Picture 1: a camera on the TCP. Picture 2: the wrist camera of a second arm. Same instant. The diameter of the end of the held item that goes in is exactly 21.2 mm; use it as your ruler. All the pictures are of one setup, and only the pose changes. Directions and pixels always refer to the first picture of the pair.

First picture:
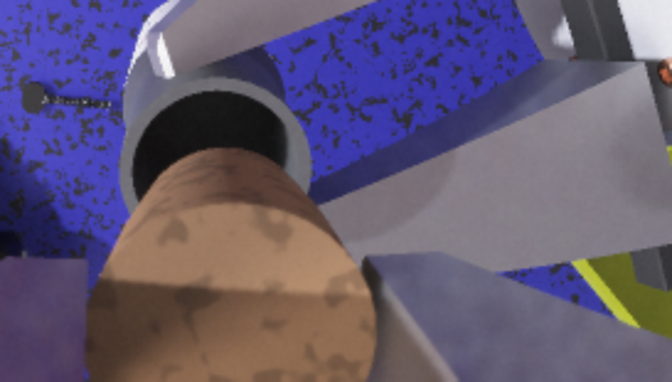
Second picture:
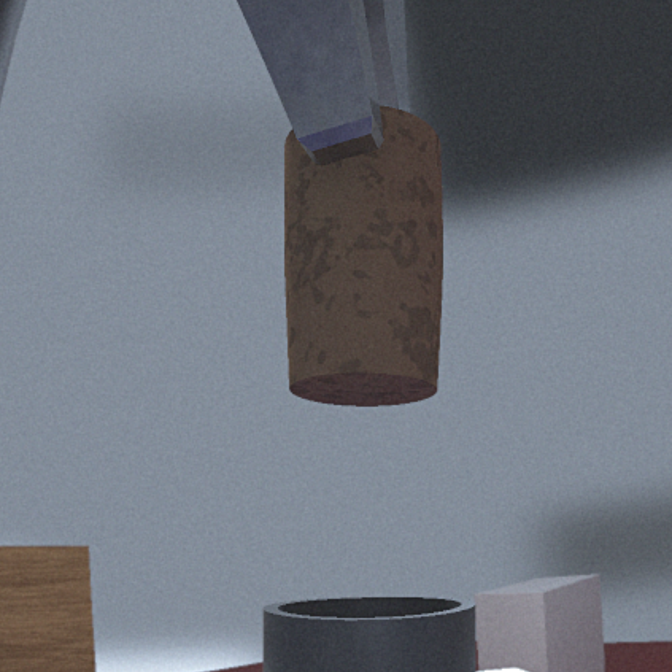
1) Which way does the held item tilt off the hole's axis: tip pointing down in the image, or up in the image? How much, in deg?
2° down
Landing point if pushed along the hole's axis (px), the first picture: (214,173)
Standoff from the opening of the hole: 26.5 mm

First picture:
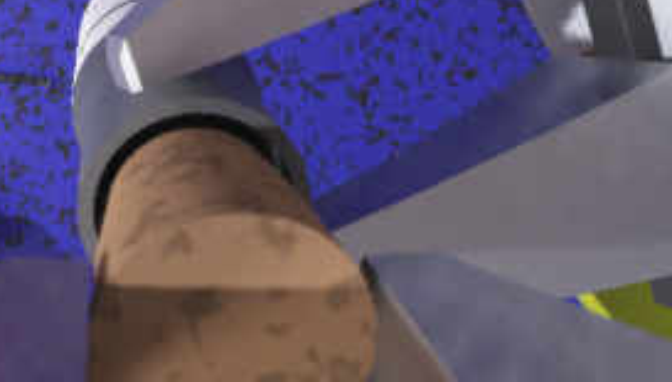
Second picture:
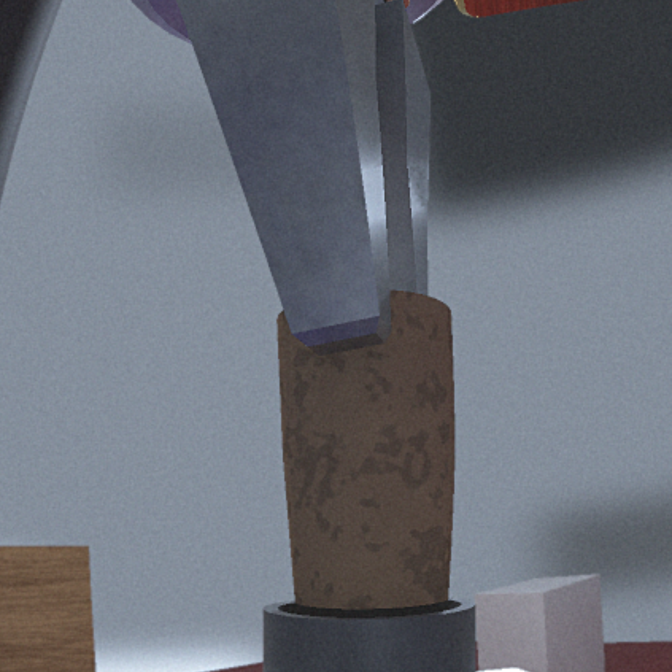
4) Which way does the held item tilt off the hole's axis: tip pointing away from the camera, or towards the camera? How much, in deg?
0°
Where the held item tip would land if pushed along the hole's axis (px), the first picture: (193,208)
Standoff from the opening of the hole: 0.7 mm

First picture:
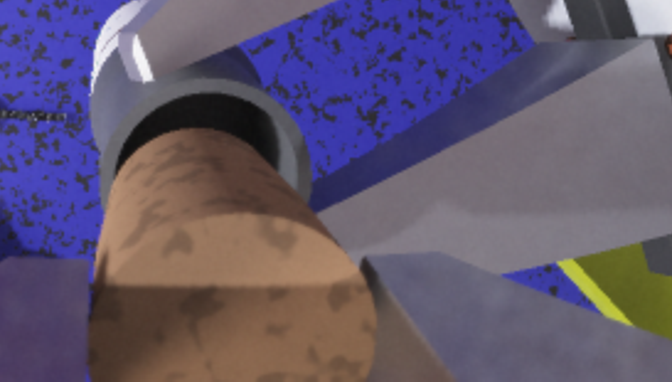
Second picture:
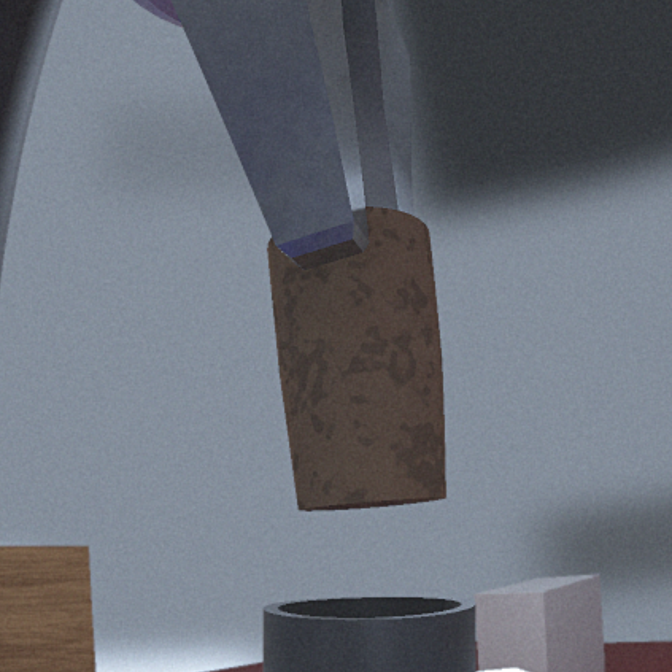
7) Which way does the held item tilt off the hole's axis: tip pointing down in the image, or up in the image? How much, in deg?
3° up
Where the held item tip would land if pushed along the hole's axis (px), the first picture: (185,183)
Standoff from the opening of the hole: 12.5 mm

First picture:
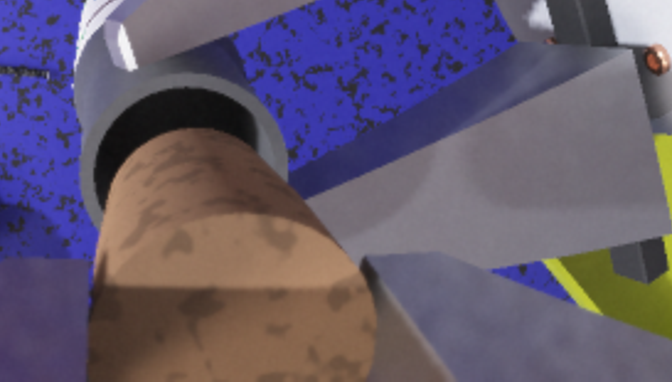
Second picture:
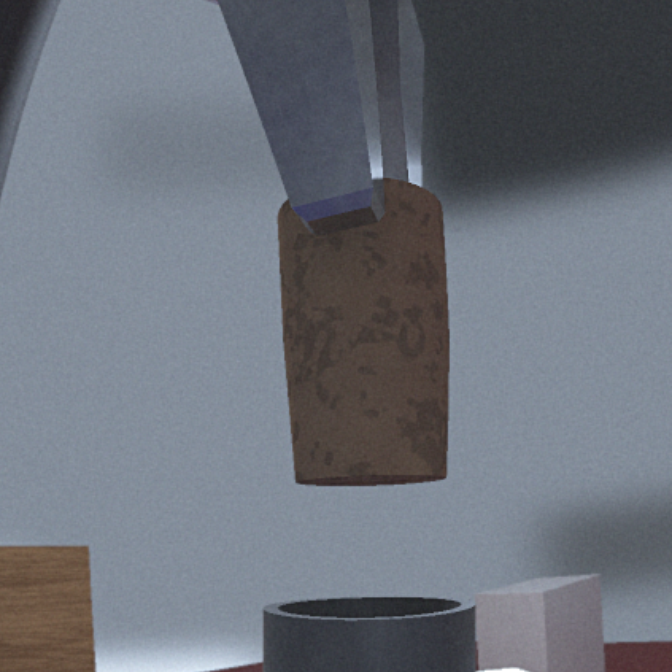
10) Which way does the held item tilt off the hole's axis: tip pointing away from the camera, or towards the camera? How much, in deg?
0°
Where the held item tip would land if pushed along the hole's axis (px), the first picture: (182,171)
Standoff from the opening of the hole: 15.3 mm

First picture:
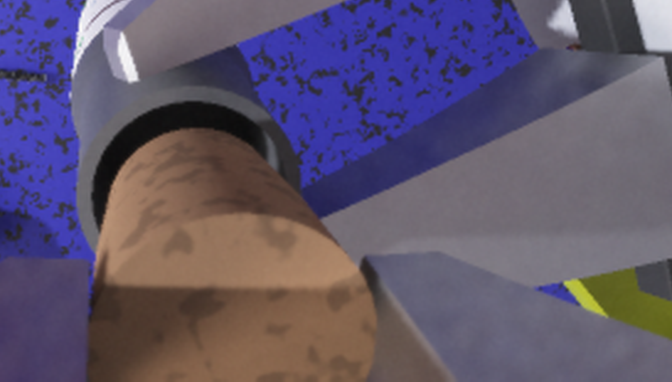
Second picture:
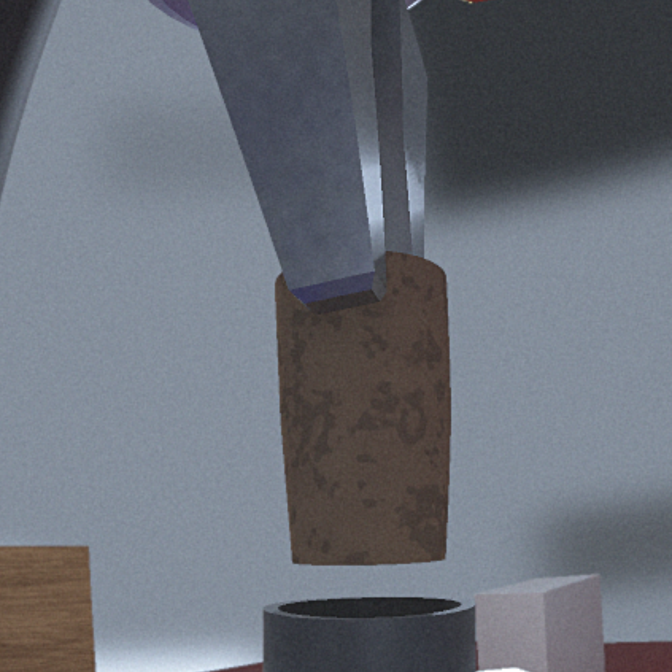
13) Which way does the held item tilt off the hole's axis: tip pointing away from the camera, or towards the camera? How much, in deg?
0°
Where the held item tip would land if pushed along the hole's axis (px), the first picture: (189,195)
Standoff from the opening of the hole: 5.5 mm

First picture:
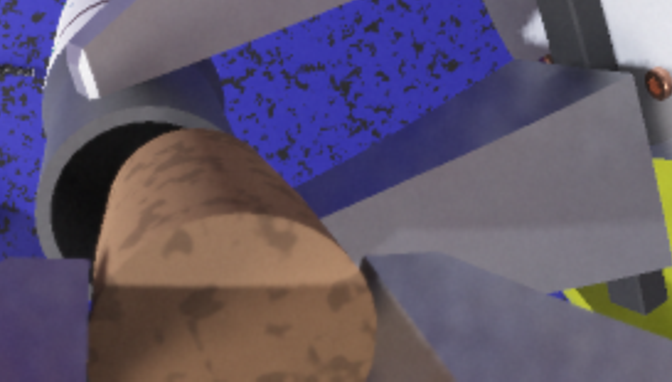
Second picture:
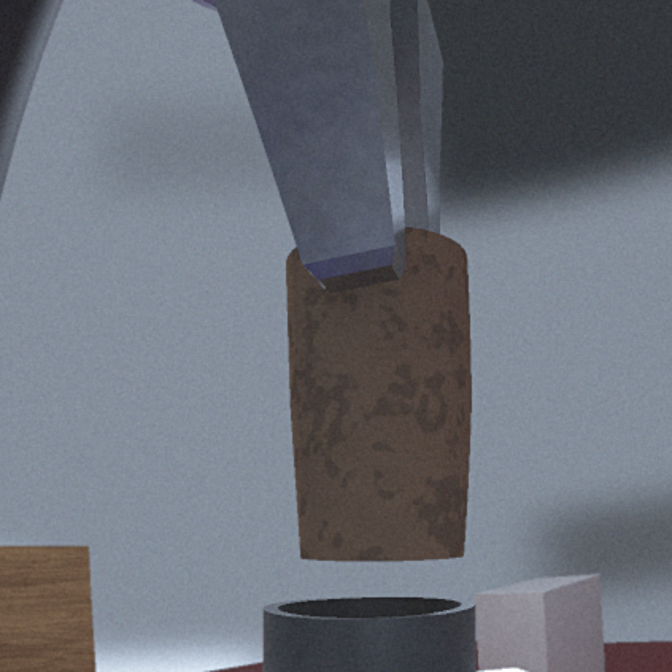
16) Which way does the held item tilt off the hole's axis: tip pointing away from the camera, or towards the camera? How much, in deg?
1° away
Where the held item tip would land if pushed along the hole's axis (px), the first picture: (189,192)
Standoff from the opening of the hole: 6.1 mm
